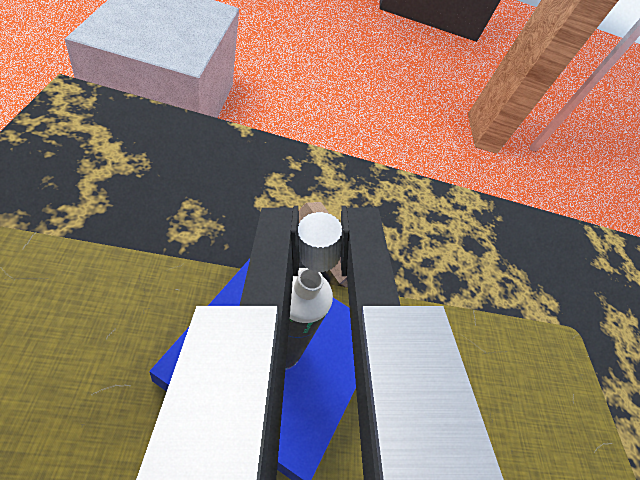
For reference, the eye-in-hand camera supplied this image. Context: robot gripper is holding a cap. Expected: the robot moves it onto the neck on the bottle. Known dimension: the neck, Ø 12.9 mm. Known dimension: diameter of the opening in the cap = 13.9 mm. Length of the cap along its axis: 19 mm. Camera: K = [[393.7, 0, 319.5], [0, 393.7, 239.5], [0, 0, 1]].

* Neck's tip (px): (310, 278)
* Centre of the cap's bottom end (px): (319, 254)
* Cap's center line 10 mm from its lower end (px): (319, 241)
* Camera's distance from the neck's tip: 19.0 cm
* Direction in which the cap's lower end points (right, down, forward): [0.00, 0.59, 0.81]
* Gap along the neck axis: 16 mm
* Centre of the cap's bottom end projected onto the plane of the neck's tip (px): (311, 272)
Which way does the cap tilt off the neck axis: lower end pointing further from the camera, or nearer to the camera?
Further
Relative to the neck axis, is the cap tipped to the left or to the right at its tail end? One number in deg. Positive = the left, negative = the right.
13
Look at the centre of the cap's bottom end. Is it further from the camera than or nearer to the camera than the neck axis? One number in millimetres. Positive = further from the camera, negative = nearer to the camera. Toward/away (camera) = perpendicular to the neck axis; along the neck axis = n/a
3
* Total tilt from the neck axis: 14 degrees
